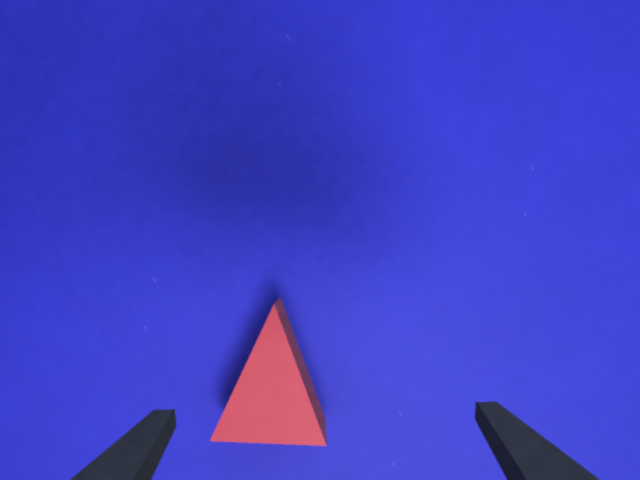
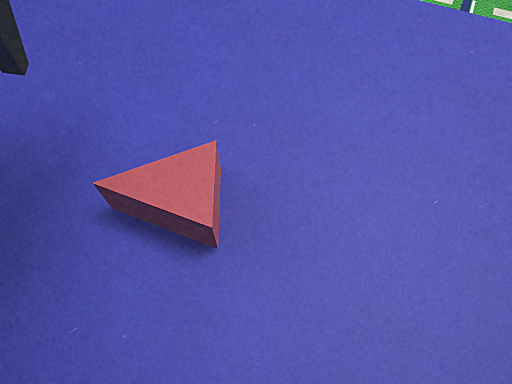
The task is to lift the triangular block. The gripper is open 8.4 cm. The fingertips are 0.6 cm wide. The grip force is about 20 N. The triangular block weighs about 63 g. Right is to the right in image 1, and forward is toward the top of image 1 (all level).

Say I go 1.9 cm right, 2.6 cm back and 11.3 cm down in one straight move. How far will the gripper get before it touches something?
About 10.1 cm
